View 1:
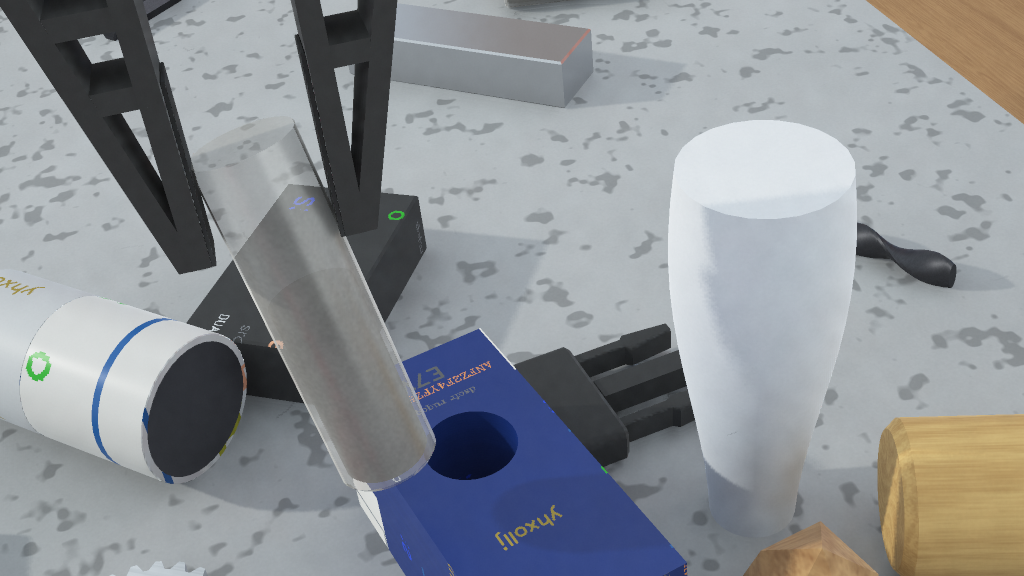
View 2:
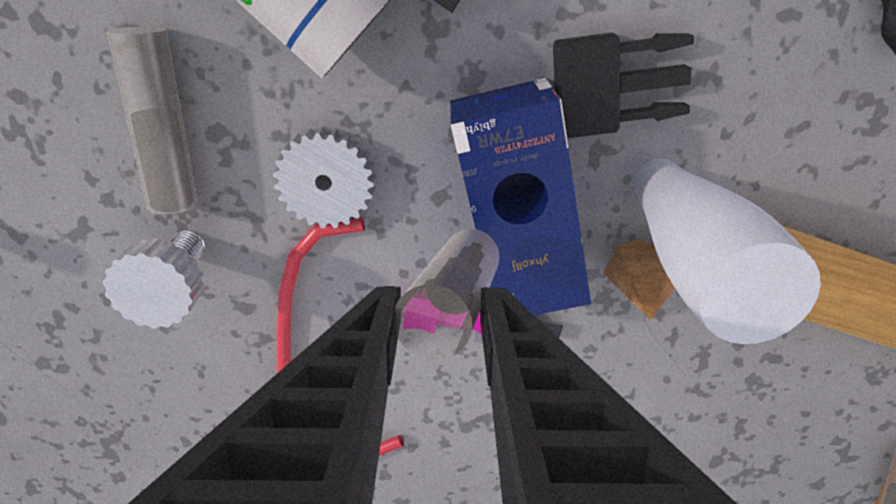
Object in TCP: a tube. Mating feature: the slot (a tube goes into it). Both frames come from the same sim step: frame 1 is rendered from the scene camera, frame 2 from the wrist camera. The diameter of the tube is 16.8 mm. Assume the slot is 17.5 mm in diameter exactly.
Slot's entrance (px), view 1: (470, 444)
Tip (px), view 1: (390, 461)
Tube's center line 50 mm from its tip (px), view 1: (268, 201)
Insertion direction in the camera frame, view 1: [0.09, 0.78, 0.62]
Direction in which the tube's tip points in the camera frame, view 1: [0.32, 0.83, 0.45]
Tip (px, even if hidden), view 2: (471, 255)
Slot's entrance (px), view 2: (520, 199)
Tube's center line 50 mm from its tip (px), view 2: (440, 308)
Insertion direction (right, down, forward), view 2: [0.00, -0.46, 0.89]
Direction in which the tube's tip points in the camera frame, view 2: [0.18, -0.24, 0.96]
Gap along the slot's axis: 14.0 mm
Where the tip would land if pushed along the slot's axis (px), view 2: (470, 235)
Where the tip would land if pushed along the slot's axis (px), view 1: (402, 517)
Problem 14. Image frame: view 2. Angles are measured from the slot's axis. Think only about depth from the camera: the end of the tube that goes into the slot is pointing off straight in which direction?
Away from the camera
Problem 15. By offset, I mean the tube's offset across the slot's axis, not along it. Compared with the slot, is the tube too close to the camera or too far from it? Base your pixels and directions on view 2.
Too far
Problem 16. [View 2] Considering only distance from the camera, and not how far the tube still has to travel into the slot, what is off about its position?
It is too far from the camera
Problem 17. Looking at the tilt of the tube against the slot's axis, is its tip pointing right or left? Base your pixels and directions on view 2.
Right
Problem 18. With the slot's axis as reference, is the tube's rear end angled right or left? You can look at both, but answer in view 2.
Left
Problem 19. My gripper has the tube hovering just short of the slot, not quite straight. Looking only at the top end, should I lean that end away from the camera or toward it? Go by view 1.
Toward the camera.
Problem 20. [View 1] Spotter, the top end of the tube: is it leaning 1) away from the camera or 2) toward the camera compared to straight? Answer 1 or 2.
1
